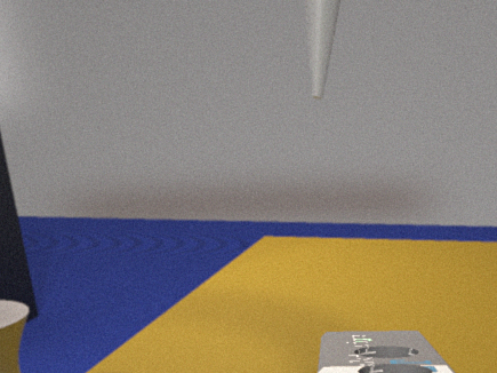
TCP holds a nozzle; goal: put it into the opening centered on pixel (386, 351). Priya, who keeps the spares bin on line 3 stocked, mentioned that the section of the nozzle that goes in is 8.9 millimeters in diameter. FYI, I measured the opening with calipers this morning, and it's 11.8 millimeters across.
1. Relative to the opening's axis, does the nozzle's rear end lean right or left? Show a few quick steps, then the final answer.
Tip at (317, 97)
10 mm back along its center line: (320, 37)
If it were straight, that would be at (316, 36)
The difference has a component of 4.0 px right
At about 5.79 px/mm, that's 4.0 / 5.79 = 0.7 mm
Its rear end leans asin(0.7 / 10) = 4° that way, so its tip points left
=> right

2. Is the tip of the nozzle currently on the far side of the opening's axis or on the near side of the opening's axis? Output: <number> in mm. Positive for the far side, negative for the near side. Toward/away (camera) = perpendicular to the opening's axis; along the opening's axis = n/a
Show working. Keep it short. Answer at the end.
Tip at (317, 97), opening at (386, 351)
Gap along the axis ≈ 44.6 mm
Pushed straight in, it lands at (321, 348)
Its miss has a component of 3.4 px to the far side
Scale that way ≈ 0.99 px/mm
Offset = 3.4 / 0.99 = 3.4 mm
=> 3.4

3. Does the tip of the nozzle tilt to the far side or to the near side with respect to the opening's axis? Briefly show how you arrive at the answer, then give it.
Tip at (317, 97)
10 mm back along its center line: (320, 37)
If it were straight, that would be at (316, 36)
The difference has a component of 1.2 px to the far side
At about 1.78 px/mm, that's 1.2 / 1.78 = 0.7 mm
Its rear end leans asin(0.7 / 10) = 4° that way, so its tip points to the near side
=> near side

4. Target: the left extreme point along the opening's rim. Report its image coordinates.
(354, 352)

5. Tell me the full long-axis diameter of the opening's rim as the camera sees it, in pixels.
64 px

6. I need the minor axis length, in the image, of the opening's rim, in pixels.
12 px

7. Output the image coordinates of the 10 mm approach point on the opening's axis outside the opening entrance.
(386, 297)

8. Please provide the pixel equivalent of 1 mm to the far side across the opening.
1.1

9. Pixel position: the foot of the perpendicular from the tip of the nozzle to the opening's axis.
(386, 93)

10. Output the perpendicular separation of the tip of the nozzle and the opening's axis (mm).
12.5 mm
